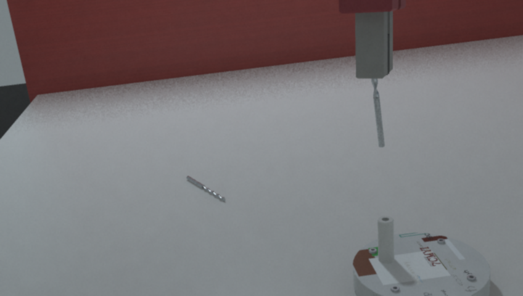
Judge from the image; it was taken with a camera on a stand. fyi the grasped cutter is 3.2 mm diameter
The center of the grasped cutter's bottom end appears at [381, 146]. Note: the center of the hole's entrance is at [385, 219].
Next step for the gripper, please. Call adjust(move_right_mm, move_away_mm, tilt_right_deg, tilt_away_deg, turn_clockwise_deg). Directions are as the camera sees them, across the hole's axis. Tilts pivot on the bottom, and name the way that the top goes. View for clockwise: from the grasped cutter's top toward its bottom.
adjust(1.0, -6.0, 5, -1, 0)
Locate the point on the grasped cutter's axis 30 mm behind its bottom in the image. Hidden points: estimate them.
[375, 91]
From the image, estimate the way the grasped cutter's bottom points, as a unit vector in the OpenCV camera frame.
[0.17, 0.94, 0.31]
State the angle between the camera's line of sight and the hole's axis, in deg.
62.5 degrees
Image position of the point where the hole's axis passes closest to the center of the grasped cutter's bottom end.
[383, 150]
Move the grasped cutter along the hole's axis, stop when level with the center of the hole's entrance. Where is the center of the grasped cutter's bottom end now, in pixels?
[383, 214]
